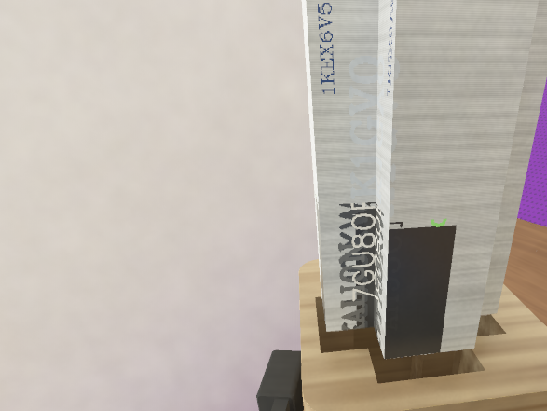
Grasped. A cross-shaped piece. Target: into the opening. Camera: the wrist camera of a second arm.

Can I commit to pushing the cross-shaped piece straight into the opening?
Yes. It's lined up and straight, so slide it straight in.
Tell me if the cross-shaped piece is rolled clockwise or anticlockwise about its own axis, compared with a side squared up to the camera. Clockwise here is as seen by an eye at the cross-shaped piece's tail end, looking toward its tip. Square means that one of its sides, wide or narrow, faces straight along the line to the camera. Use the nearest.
Anticlockwise
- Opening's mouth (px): [403, 314]
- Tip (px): [403, 303]
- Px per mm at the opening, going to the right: 4.0
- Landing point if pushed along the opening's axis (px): [402, 314]
